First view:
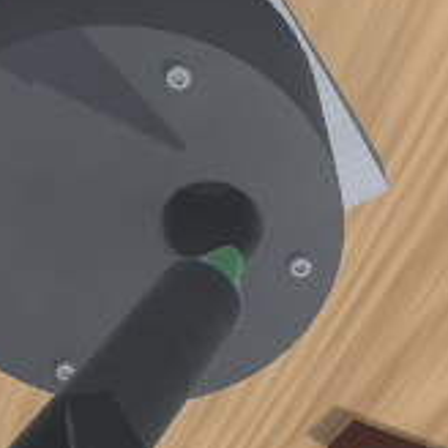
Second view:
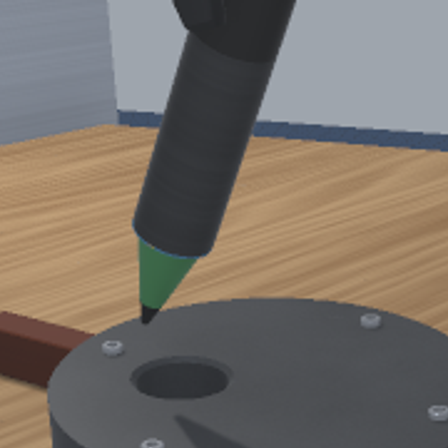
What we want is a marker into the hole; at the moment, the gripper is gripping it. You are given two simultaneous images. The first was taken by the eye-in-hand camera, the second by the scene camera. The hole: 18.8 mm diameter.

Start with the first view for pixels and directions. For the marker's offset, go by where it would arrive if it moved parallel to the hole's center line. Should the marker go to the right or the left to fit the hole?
It should go to the left.

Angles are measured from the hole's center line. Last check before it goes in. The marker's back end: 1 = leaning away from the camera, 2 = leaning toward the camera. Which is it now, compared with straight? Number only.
2

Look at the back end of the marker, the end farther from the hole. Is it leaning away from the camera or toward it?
Toward it

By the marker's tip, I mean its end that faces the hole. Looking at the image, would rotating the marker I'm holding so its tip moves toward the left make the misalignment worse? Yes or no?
No

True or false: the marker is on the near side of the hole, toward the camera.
True
